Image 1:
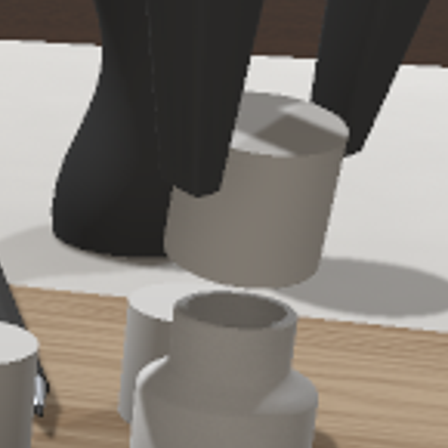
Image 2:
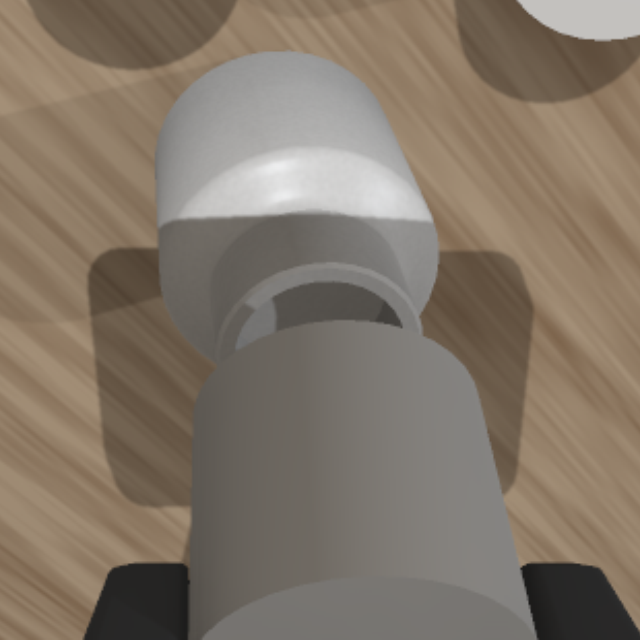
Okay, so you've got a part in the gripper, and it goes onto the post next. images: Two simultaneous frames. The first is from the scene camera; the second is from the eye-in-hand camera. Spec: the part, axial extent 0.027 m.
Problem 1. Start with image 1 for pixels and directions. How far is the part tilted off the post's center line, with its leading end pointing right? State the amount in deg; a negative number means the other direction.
-4
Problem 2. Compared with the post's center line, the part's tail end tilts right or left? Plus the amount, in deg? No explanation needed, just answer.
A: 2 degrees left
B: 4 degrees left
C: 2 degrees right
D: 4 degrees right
D
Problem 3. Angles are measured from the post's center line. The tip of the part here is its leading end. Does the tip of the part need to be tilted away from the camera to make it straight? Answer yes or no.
no
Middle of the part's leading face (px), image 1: (240, 253)
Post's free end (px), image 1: (235, 309)
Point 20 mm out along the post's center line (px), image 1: (247, 209)
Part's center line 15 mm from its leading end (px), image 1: (254, 182)
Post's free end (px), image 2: (320, 352)
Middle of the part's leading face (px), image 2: (335, 418)
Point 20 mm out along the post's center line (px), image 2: (351, 483)
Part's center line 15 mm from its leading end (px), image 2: (349, 548)
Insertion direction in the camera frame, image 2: [-0.08, -0.46, 0.88]
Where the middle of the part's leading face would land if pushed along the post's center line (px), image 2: (319, 350)
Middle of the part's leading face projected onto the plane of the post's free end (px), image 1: (234, 308)
